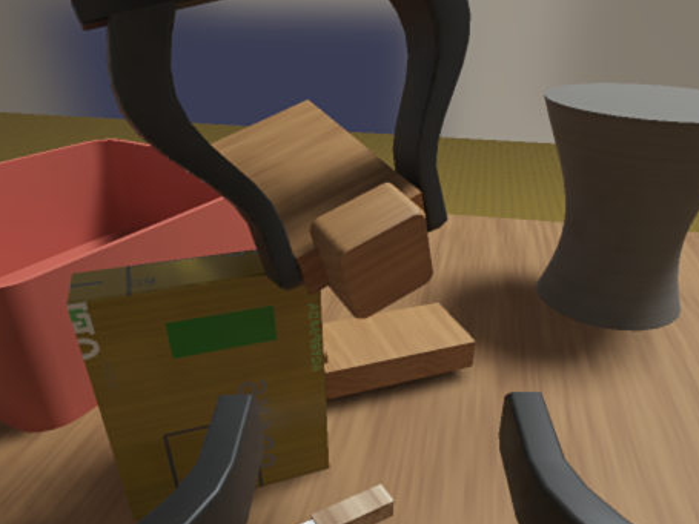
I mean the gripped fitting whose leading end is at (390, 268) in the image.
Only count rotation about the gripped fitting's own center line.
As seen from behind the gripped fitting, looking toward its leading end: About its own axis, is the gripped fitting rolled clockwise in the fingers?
Yes
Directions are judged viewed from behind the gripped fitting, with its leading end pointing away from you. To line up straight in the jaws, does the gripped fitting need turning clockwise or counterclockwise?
Counterclockwise
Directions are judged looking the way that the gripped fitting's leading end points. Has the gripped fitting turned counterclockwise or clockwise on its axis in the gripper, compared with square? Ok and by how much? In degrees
Clockwise, 7 deg
